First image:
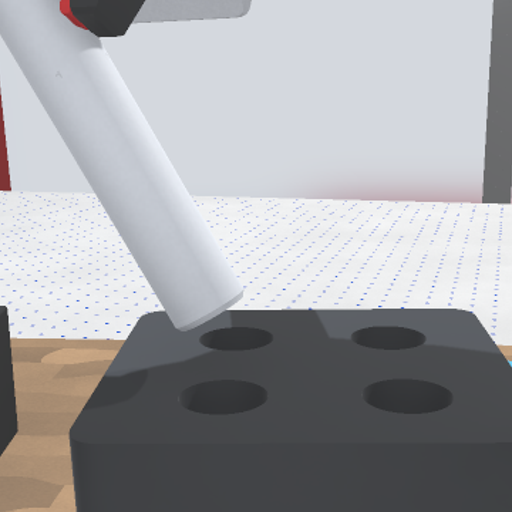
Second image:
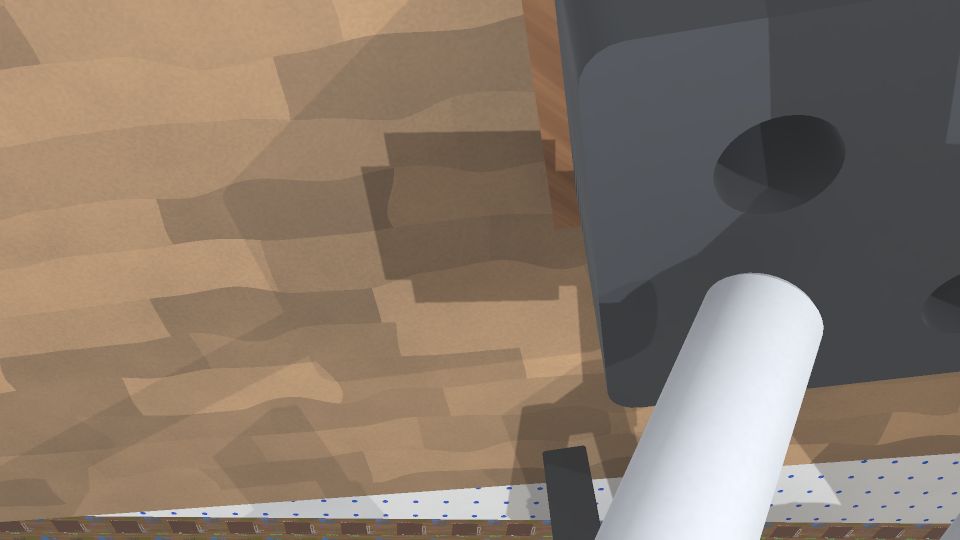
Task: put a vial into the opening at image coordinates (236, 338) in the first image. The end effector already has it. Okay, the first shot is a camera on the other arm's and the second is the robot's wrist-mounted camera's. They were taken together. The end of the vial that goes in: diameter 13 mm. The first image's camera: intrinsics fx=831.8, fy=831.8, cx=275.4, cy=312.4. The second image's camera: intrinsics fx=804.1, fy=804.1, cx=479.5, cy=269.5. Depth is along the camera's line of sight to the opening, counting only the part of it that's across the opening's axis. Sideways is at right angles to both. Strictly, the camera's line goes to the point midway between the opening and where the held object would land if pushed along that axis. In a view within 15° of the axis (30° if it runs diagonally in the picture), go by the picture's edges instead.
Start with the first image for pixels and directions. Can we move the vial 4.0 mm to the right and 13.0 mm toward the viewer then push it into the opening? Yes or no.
No. That move goes the wrong way. Tilt the vial's tail end 28.1° to the right and 9.0° toward the viewer, pivoting on its tip. Shift the vial 4.0 mm to the right and 13.0 mm away from the viewer. Then guide it straight in.
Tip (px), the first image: (212, 313)
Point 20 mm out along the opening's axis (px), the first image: (233, 230)
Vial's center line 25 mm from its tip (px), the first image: (134, 179)
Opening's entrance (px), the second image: (778, 167)
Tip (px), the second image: (763, 312)
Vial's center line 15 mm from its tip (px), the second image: (725, 413)
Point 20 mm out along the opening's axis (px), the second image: (839, 311)
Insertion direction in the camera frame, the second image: [-0.02, -0.73, 0.68]
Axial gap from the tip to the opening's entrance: 8.8 mm
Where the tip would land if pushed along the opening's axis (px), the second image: (744, 255)
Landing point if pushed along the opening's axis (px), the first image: (214, 363)
